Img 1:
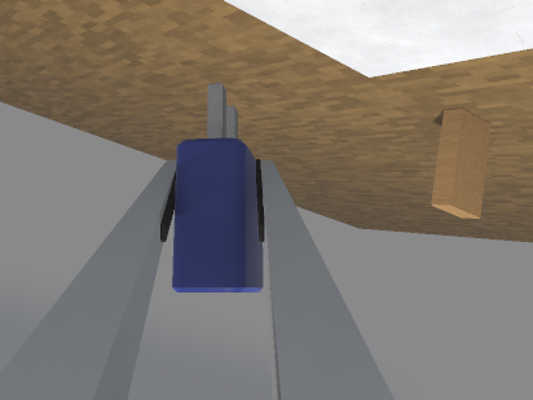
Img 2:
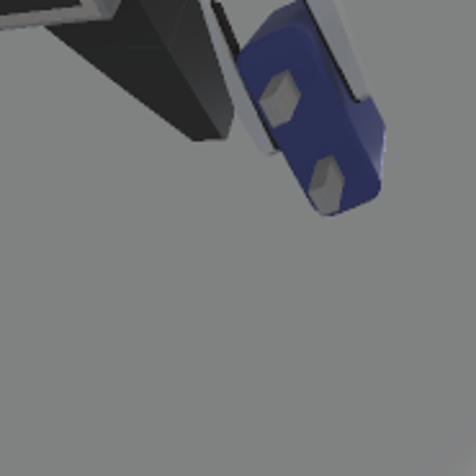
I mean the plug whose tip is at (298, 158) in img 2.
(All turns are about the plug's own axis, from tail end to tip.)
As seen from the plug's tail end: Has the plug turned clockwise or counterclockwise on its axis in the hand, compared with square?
counterclockwise

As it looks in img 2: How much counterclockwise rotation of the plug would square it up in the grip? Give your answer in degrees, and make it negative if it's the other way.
8

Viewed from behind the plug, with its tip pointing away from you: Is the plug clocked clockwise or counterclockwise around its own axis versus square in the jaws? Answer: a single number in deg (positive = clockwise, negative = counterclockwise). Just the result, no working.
-8

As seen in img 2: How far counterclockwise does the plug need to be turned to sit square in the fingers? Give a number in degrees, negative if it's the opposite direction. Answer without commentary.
8
